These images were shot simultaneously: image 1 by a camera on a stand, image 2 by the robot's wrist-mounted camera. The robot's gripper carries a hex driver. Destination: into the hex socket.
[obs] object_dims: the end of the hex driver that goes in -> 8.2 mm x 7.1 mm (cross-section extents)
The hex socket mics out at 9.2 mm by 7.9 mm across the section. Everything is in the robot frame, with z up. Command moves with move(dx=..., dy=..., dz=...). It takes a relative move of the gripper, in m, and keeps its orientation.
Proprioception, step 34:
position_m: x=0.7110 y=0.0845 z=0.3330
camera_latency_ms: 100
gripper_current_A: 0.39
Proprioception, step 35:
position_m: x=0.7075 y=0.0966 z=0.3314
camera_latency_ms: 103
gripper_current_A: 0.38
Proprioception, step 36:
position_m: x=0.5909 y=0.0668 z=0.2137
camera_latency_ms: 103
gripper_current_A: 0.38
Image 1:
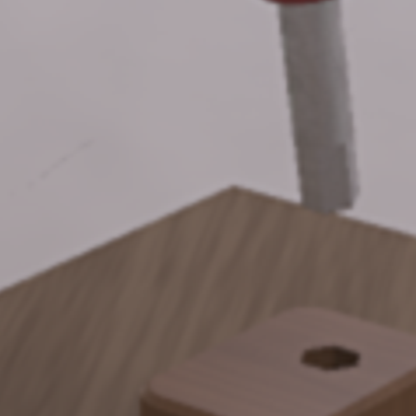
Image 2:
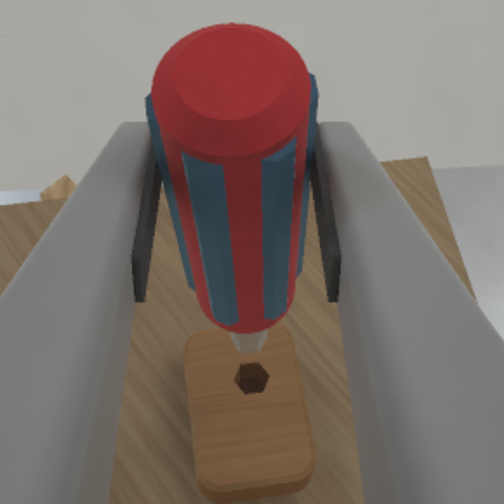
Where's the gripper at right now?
x=0.5909 y=0.0668 z=0.2137
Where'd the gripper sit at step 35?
x=0.7075 y=0.0966 z=0.3314
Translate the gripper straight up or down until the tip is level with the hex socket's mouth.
move(dx=0.0000, dy=0.0000, dz=-0.0225)
